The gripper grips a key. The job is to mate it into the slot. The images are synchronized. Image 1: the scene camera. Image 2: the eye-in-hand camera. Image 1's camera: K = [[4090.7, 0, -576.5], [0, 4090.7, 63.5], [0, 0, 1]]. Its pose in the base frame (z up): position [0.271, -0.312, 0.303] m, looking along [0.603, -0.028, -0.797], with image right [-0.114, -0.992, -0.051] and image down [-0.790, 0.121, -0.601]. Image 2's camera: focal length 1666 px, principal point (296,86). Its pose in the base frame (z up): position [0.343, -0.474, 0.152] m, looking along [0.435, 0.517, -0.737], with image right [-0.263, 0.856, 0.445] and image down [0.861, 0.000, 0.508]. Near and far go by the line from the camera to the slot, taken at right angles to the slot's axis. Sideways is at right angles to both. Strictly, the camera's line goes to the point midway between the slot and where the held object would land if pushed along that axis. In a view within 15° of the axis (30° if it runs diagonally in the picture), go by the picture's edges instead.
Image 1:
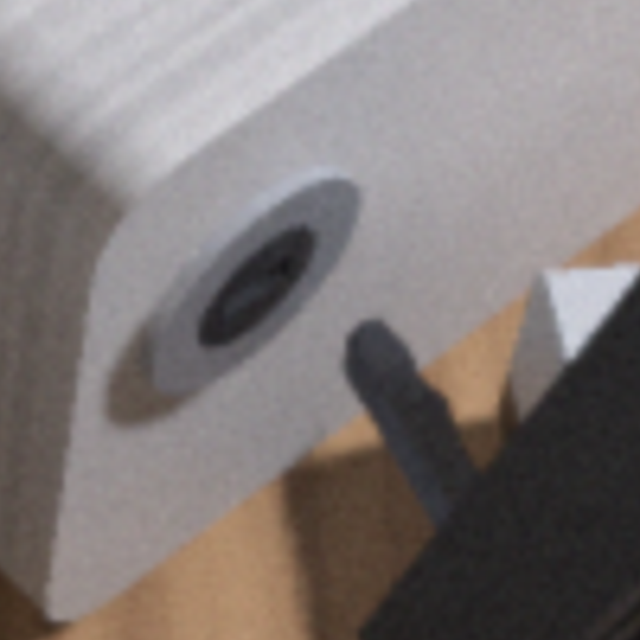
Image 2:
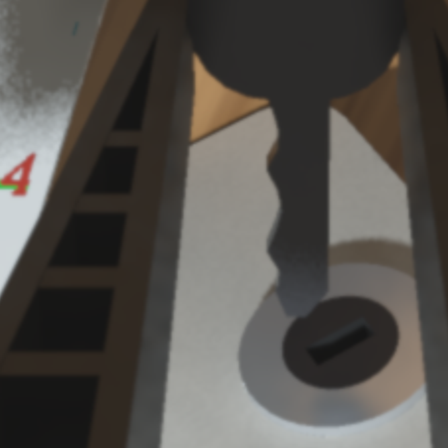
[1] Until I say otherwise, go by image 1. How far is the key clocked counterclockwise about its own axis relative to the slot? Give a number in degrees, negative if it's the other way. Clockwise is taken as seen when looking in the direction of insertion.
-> -25.9

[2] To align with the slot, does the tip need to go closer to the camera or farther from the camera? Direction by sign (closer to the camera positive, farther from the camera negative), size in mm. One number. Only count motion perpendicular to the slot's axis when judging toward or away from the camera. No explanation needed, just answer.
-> 1.6

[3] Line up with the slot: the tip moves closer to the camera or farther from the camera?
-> closer

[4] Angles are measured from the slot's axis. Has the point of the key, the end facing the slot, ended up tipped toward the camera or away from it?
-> Away from it

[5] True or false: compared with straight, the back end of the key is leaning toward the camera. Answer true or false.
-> true

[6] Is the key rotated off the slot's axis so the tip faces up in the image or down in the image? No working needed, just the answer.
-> up

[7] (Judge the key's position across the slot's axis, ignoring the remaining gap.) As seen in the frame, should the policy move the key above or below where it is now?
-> Below

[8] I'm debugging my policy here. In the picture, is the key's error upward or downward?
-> Upward
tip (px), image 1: (362,327)
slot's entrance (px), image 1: (257,287)
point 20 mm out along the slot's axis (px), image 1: (448,462)
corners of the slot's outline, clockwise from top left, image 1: (226,300), (292,252), (288,274), (222,321)
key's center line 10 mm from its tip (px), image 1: (428,436)
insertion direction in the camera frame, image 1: [-0.60, -0.62, 0.50]
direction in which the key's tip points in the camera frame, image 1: [-0.37, -0.77, 0.51]
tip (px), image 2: (296,309)
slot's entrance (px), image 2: (340,341)
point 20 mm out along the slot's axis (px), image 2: (299,206)
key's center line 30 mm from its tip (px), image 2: (296,43)
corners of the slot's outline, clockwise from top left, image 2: (304,348), (362,317), (375,334), (317,366)
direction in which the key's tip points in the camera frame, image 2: [0.00, 0.87, 0.50]
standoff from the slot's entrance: 7.7 mm
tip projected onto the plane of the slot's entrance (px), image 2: (311,358)
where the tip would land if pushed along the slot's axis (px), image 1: (290,262)

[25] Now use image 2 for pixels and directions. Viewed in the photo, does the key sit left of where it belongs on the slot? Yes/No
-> Yes

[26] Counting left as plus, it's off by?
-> 3.3 mm
